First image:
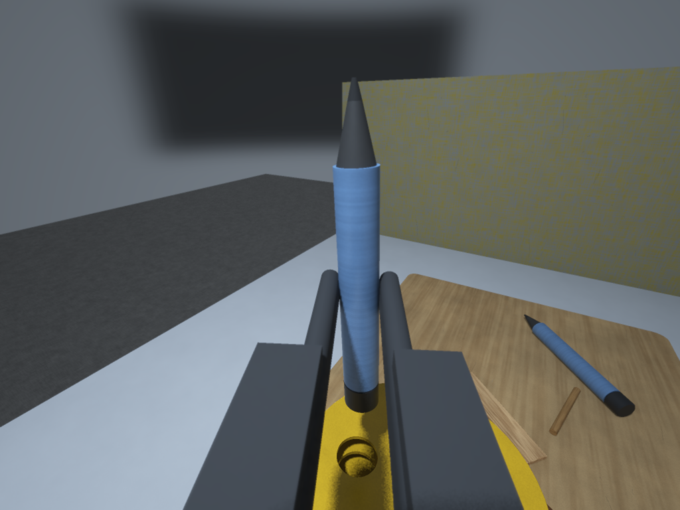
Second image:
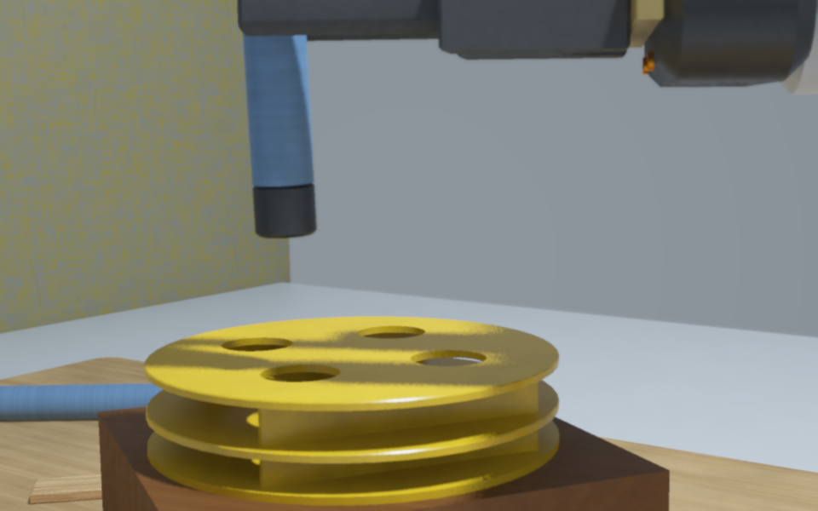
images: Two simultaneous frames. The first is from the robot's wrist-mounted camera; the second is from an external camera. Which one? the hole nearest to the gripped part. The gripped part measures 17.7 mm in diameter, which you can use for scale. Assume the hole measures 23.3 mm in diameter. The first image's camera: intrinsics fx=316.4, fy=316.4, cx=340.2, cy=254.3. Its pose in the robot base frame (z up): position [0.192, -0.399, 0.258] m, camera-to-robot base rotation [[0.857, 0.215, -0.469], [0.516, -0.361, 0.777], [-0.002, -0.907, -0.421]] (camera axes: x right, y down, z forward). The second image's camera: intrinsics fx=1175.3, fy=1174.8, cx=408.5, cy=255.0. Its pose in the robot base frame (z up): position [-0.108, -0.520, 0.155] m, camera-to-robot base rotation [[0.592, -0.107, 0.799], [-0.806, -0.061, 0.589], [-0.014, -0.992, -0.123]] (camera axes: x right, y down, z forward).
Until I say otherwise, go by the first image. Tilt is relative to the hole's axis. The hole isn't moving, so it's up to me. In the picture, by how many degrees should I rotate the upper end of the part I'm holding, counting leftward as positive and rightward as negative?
-2°
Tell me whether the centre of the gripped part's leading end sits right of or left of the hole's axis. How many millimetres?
right, 1.5 mm
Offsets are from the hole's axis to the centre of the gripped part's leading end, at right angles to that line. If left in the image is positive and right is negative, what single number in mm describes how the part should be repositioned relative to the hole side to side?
+1.5 mm
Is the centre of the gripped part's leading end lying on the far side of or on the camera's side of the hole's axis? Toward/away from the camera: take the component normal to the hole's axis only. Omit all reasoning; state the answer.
far side
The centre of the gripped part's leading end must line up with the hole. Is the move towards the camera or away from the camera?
towards
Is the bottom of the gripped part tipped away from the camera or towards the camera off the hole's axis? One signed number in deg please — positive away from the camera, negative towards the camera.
-1
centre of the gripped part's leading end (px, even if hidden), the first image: (361, 399)
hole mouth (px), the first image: (357, 455)
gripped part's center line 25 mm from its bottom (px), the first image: (360, 362)
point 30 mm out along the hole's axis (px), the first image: (358, 419)
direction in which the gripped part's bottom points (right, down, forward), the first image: [0.04, 0.92, 0.40]
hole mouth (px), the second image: (300, 373)
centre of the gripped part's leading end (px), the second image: (286, 234)
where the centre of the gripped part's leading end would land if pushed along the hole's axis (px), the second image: (290, 371)
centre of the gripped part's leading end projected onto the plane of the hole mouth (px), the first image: (359, 449)
